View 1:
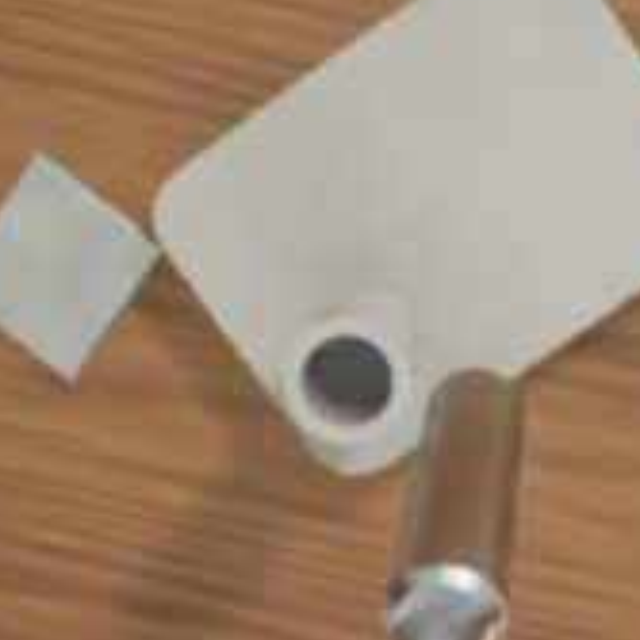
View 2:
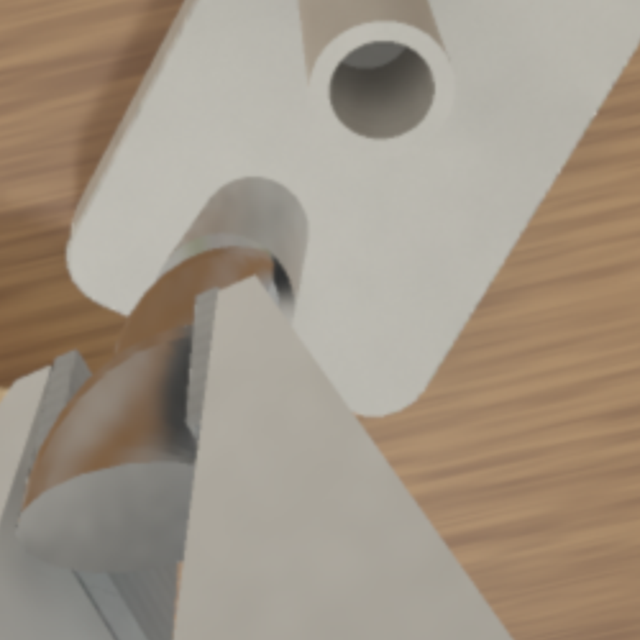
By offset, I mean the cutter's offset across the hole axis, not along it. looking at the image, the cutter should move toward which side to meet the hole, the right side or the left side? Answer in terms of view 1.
the left side

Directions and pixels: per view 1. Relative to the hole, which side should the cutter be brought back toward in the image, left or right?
Left

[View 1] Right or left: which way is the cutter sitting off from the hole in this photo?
right

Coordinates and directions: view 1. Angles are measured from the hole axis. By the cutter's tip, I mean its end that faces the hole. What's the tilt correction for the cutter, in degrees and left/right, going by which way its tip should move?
5° left

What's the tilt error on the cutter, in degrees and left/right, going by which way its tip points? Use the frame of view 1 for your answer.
5° right

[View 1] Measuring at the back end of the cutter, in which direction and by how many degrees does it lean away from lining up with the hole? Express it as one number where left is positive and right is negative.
+5°

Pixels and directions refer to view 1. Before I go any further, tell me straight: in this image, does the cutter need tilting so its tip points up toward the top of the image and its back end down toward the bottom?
No
